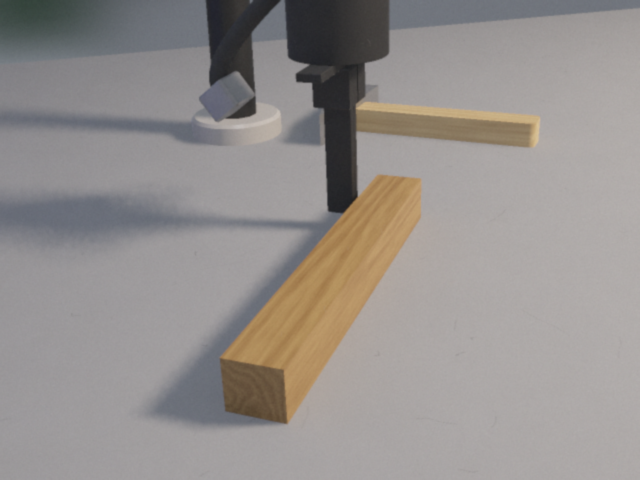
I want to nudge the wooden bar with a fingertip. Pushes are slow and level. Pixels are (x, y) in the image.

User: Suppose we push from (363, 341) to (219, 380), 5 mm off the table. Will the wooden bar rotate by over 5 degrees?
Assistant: Yes
